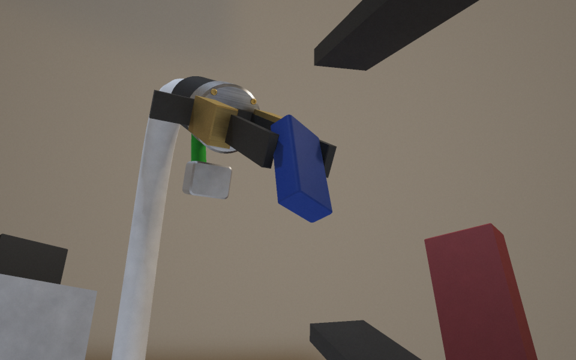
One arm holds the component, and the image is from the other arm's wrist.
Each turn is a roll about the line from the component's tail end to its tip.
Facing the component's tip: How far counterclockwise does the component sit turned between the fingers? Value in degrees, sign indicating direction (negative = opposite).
-24

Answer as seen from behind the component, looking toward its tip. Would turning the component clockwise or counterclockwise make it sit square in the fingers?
Clockwise

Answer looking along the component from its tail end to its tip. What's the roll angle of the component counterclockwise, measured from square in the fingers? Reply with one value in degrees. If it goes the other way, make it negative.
24

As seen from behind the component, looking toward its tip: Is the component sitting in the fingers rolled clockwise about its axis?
No
